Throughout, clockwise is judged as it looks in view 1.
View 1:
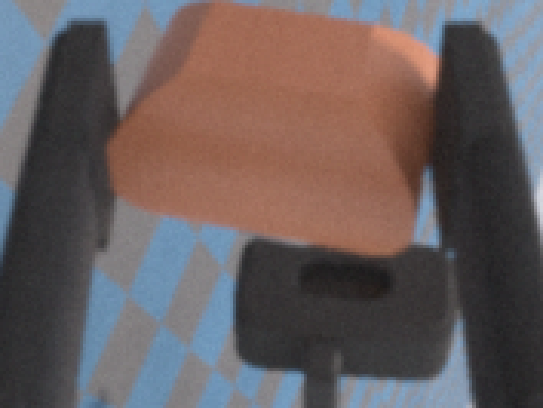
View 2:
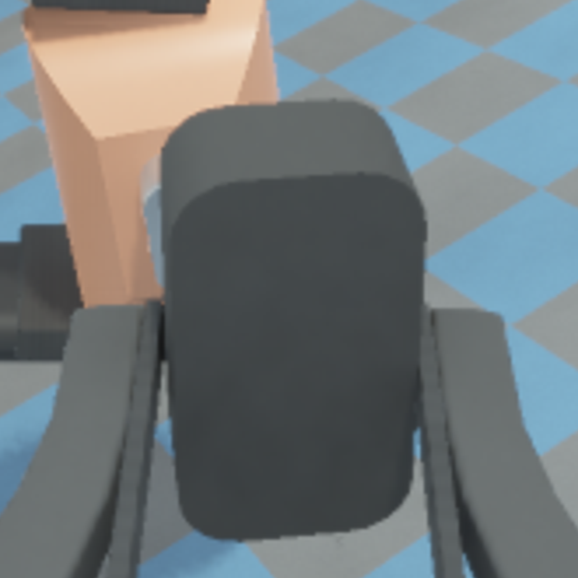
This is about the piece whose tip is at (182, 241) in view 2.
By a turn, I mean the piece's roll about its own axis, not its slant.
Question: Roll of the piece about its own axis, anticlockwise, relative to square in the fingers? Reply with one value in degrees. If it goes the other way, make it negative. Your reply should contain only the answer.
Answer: -13
